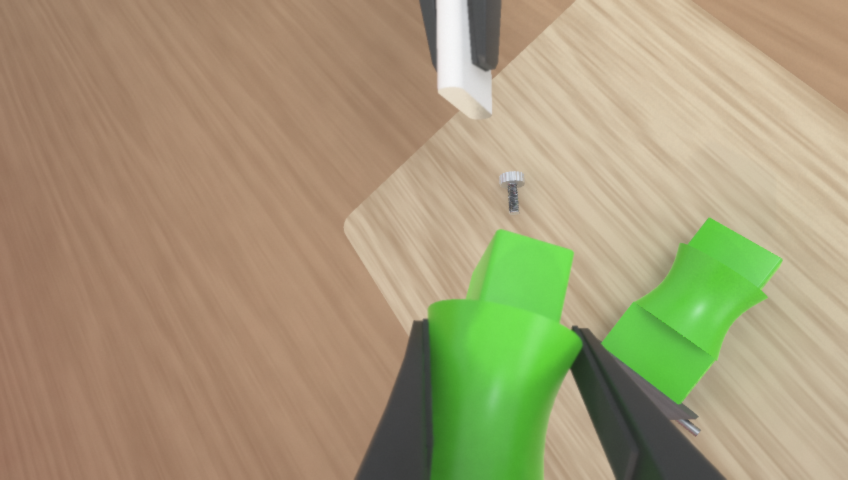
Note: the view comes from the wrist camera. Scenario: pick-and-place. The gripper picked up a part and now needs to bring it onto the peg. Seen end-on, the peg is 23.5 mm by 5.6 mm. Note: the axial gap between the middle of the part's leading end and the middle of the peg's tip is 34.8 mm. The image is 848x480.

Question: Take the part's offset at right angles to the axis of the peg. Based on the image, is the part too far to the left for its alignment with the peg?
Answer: No

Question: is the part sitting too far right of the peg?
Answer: yes

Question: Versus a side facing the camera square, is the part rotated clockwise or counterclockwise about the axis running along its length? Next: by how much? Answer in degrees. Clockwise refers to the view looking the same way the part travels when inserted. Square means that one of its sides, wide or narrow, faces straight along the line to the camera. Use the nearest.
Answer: 9° clockwise

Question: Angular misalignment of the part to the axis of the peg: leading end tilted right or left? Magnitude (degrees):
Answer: 15° right

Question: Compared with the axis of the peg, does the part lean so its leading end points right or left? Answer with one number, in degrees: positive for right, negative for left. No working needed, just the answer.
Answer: 15

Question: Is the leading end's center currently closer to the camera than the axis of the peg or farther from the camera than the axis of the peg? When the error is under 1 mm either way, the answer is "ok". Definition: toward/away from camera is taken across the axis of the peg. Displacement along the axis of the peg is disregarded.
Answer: Farther

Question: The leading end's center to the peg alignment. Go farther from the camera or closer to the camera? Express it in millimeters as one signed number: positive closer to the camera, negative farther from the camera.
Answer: 8.7

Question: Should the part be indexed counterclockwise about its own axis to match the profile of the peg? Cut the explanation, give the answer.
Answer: Yes

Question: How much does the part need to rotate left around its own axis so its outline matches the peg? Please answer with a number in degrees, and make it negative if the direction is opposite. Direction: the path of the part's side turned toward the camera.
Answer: 27

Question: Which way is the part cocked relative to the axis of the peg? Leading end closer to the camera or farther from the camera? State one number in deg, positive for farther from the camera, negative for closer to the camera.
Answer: 16

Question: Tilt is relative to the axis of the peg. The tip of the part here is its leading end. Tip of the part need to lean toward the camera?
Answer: Yes

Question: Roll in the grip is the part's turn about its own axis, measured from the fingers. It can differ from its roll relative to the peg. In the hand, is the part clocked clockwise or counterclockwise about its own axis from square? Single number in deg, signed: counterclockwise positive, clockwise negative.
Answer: -1
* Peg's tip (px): [466, 104]
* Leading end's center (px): [517, 263]
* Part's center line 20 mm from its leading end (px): [497, 348]
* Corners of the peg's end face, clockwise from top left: [433, 89], [459, 85], [494, 117], [472, 120]
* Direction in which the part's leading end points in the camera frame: [0.28, -0.90, 0.33]
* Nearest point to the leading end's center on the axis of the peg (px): [469, 261]
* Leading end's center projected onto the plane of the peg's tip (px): [513, 114]
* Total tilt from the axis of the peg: 22°
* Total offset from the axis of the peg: 13.7 mm
